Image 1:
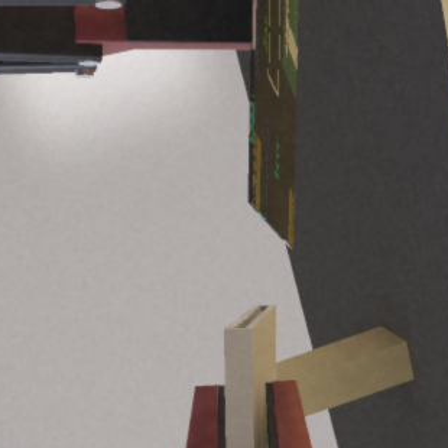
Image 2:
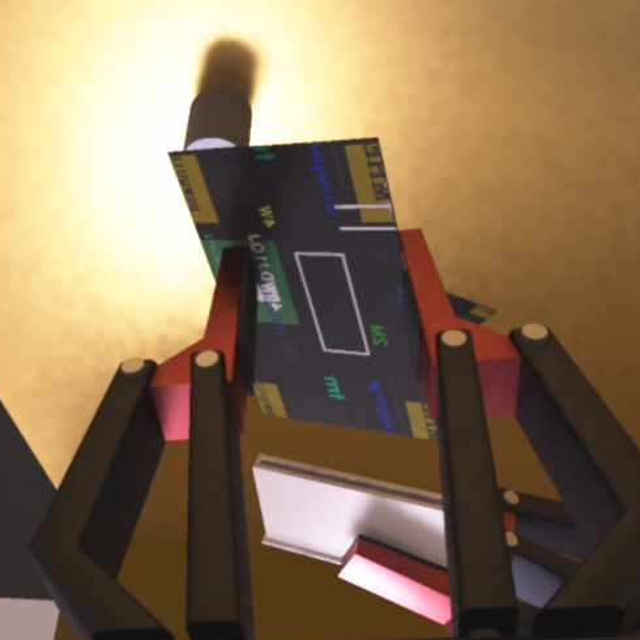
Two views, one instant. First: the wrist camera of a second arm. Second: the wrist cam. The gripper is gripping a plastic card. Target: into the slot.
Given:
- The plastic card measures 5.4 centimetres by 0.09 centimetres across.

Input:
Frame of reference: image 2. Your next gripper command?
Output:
Swing the plastic card's rear end 8° right and 4° toward the camera, pivoting on its tip. Turn it 5° counterclockwise, as seen from its rear end. Move the plastic card 1.0 mm left and 4.3 mm toward the camera. Then push it straight in.

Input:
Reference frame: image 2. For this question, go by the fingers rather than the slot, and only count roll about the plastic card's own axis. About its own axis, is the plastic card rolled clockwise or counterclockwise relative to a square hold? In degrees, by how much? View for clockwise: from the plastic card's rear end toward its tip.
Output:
Clockwise, 26°
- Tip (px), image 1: (273, 229)
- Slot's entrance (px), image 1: (253, 315)
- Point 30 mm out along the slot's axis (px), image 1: (252, 173)
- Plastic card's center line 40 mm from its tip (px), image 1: (277, 38)
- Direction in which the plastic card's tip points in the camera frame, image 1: [-0.01, 1.00, 0.07]
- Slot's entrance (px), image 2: (348, 481)
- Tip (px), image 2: (347, 426)
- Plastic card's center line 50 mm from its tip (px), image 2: (303, 279)
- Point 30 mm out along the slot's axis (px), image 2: (341, 408)
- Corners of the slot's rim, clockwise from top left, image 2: (263, 459), (444, 500), (443, 505), (261, 464)
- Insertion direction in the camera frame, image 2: [0.13, 0.80, 0.59]
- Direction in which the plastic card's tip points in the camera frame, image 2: [0.27, 0.81, 0.51]
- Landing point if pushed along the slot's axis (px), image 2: (351, 469)
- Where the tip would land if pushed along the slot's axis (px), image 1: (273, 314)

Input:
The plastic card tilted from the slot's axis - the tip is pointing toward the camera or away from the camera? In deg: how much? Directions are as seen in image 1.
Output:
Toward, 9°

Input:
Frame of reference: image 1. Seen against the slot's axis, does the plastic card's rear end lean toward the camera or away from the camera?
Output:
Away
